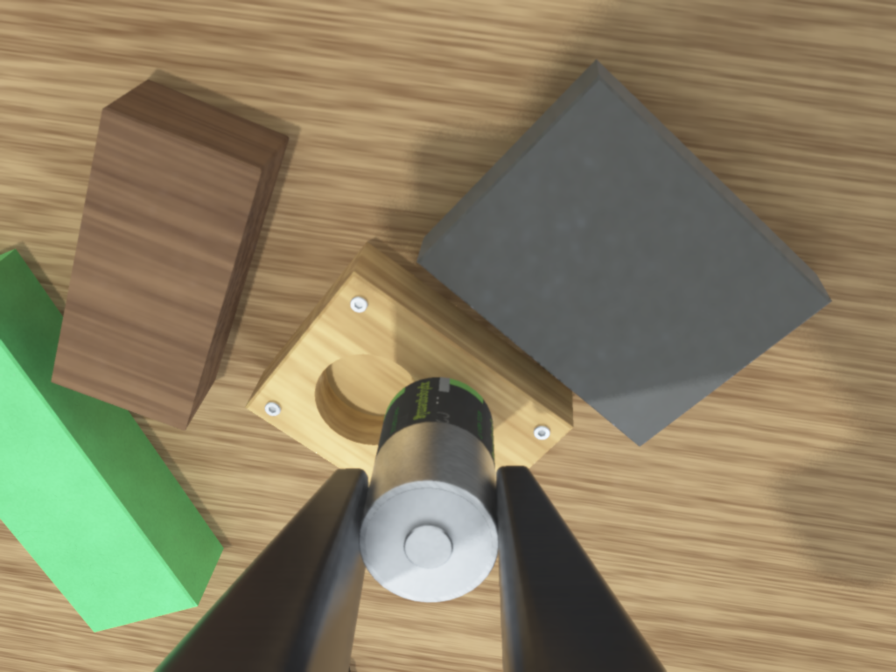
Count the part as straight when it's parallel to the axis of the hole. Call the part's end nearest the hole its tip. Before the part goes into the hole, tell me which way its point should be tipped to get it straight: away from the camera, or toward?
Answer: Toward
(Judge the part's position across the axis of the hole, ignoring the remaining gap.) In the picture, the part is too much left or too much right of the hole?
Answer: Too much right
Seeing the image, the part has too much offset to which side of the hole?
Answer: The right
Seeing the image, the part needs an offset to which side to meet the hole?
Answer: The left
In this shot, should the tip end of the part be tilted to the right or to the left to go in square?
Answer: It should be tilted to the right.
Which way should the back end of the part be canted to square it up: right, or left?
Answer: It should be canted left.
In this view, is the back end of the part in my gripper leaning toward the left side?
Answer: No
